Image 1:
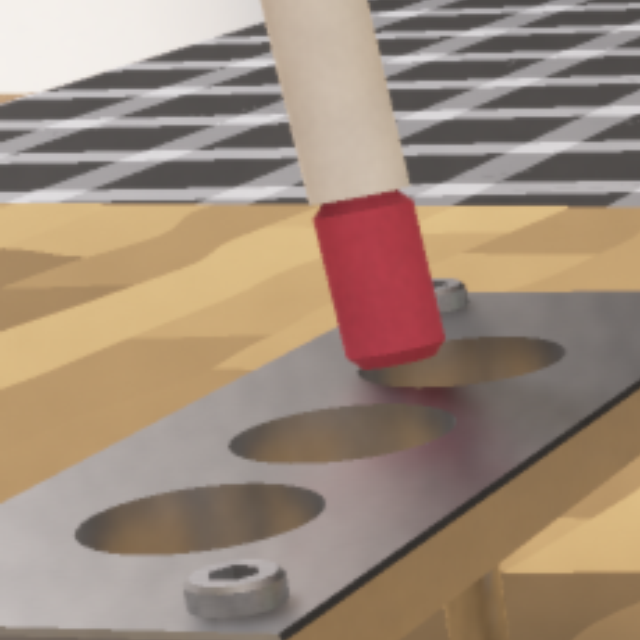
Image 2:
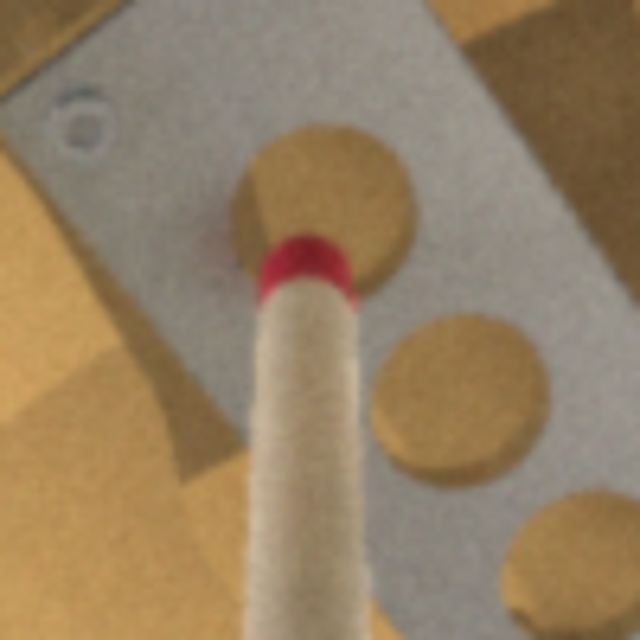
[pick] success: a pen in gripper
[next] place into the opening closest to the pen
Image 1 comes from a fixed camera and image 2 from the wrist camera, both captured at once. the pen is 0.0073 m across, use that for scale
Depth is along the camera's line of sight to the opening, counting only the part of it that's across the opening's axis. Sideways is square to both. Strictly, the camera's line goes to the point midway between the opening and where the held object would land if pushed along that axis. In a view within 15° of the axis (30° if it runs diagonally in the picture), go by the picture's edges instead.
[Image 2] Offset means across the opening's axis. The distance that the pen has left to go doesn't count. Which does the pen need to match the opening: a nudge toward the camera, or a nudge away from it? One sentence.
It needs a nudge toward the camera.
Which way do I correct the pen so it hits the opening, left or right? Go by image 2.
right
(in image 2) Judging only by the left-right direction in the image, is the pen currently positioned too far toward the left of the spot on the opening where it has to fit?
Yes
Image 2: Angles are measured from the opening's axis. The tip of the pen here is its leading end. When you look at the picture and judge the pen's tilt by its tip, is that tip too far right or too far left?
The tip is too far right.
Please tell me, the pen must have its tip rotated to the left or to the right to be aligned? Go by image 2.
To the left.
